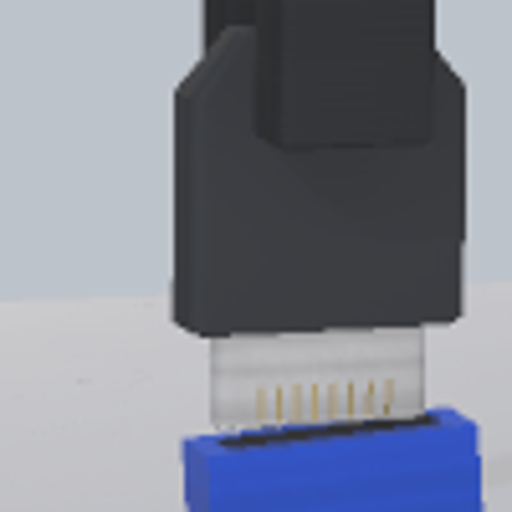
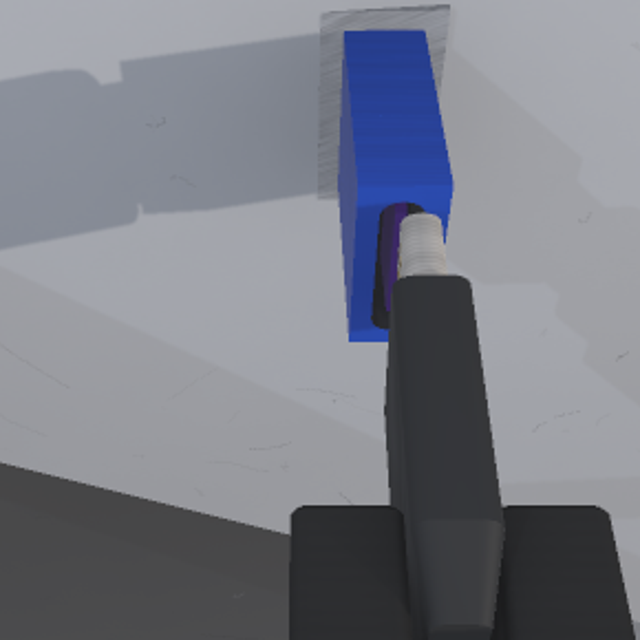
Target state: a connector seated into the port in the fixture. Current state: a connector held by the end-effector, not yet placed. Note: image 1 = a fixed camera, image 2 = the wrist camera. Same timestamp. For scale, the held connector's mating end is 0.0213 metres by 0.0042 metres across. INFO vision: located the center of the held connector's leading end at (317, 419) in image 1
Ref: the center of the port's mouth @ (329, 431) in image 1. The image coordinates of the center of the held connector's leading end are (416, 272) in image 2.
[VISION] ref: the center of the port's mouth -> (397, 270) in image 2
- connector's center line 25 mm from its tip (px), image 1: (320, 163)
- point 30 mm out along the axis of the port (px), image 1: (311, 122)
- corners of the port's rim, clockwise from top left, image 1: (213, 439), (431, 413), (446, 422), (226, 449)
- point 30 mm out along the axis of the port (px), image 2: (429, 541)
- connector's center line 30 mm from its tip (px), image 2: (443, 557)
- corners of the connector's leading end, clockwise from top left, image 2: (400, 212), (442, 211), (429, 325), (393, 325)
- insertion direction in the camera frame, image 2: [0.00, -0.68, 0.74]
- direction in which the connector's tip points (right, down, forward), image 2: [0.02, -0.72, 0.69]
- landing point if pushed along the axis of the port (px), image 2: (415, 266)
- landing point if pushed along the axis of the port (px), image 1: (317, 428)
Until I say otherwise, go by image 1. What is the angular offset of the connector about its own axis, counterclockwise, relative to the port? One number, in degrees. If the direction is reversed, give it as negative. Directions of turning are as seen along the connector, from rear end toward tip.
2
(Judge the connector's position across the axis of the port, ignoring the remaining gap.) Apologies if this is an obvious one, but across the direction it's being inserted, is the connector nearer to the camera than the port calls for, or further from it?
further
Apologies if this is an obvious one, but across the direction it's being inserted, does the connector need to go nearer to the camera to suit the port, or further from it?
nearer
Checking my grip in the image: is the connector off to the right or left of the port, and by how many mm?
Left, 1.1 mm
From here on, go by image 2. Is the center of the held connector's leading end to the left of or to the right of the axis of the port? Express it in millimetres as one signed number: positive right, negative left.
2.0
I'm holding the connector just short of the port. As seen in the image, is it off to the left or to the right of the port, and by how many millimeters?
To the right, 2.0 mm
